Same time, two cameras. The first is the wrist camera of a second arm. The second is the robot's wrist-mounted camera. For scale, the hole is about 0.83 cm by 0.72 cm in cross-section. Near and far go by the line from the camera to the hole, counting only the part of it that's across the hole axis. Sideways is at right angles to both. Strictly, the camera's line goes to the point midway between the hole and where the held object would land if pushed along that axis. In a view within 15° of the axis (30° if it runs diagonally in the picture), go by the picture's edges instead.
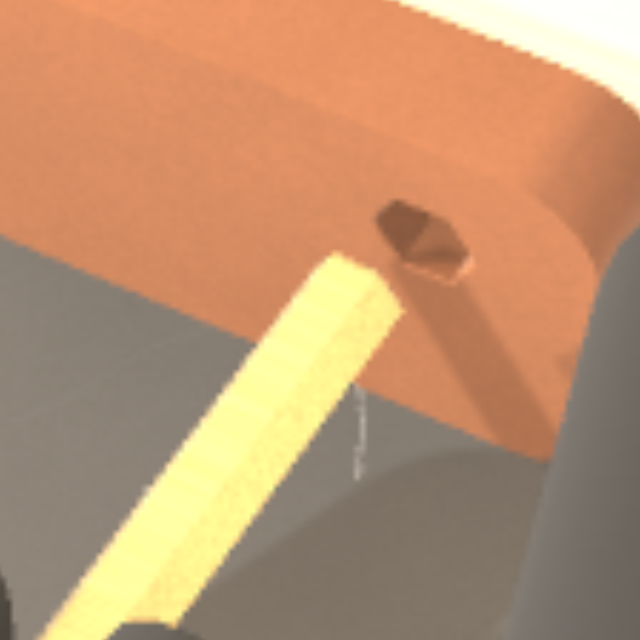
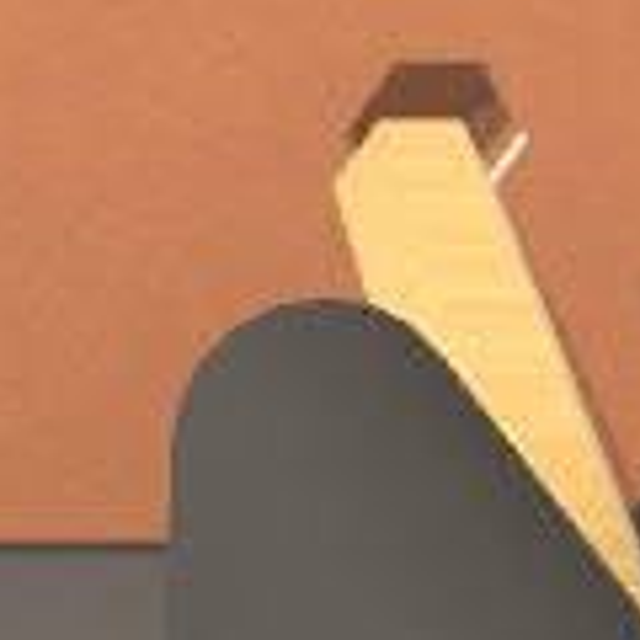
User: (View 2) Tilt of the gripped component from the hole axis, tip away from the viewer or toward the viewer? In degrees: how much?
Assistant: toward, 1°

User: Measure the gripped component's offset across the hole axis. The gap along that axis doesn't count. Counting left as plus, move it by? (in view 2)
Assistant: -1.9 mm

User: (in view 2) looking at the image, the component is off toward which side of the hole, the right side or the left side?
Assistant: the left side

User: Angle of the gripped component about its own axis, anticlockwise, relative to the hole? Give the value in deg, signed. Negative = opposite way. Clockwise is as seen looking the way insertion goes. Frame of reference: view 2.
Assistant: 0
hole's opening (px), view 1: x=423, y=242
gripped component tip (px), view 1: x=361, y=286
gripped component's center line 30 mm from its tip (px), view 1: x=131, y=599
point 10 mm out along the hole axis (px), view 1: x=354, y=339
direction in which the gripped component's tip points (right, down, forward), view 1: [0.45, -0.72, 0.52]
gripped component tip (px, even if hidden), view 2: x=412, y=181
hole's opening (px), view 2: x=435, y=136
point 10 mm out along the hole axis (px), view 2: x=476, y=213
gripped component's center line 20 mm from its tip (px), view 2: x=481, y=375
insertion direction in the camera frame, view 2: [0.00, -0.43, 0.90]
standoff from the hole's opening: 5.4 mm
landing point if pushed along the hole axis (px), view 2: x=392, y=140
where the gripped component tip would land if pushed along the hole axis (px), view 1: x=398, y=234

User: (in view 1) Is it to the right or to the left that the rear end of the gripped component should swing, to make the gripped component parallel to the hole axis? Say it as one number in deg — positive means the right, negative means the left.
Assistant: 1

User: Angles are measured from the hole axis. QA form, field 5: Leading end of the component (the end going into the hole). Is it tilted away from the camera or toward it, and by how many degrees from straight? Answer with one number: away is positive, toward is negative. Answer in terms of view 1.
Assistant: -3°

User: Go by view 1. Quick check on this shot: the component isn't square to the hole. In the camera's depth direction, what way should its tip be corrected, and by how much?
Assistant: Away from the camera, 3°

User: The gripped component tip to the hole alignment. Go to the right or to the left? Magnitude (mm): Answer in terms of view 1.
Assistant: right, 1.8 mm
